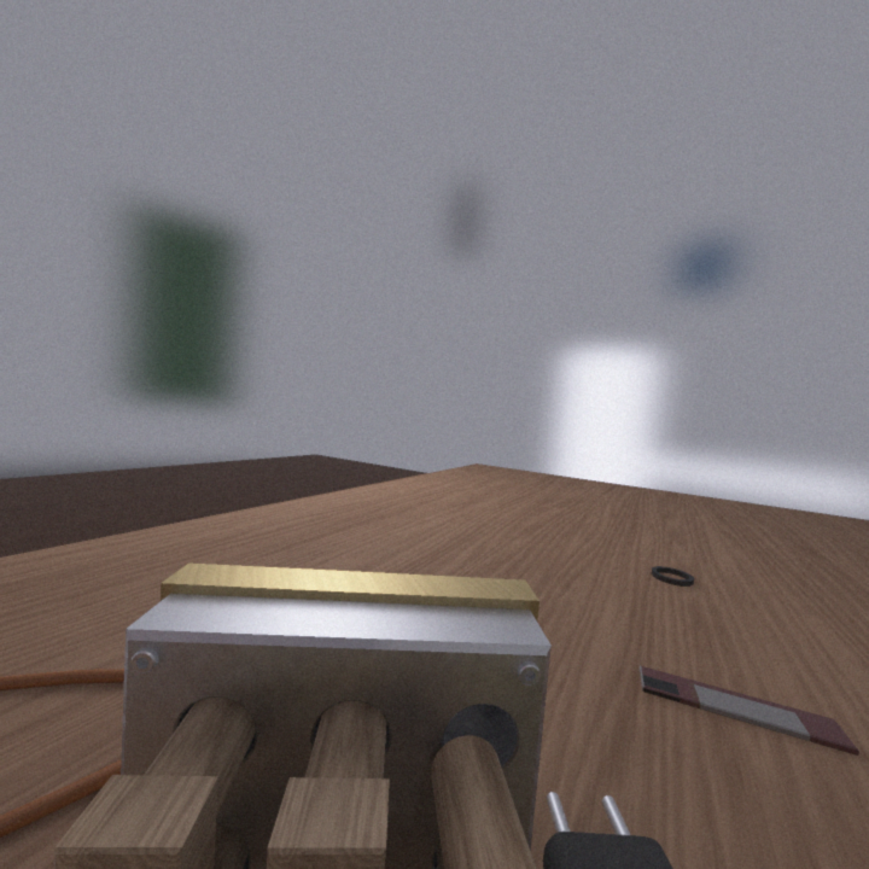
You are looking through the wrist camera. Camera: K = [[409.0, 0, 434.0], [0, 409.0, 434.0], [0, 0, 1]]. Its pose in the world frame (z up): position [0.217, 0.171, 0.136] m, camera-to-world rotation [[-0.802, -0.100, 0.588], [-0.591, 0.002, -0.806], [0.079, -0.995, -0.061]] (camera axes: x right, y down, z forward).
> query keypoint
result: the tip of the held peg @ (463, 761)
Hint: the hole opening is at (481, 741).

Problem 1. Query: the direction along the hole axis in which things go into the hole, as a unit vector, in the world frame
[0.65, -0.76, 0.00]

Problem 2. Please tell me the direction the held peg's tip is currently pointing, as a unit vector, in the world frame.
[0.69, -0.72, -0.03]

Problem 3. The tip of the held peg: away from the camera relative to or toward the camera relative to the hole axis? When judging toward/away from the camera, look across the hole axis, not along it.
away

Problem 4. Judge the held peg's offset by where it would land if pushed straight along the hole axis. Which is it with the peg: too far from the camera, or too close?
Too far from the camera, 3.4 mm.

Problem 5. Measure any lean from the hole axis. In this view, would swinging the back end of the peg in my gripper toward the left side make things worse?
No
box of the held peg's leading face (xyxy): [439, 737, 487, 785]
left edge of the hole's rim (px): (444, 749)
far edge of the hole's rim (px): (487, 775)
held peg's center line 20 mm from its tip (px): (485, 854)
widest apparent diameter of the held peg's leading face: 51 px
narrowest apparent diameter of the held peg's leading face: 45 px
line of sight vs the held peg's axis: 42 degrees
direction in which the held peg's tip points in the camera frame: [-0.13, -0.04, 0.99]

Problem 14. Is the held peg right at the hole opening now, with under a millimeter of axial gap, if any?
yes
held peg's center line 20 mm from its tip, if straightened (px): (478, 857)
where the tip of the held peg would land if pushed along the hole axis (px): (463, 759)
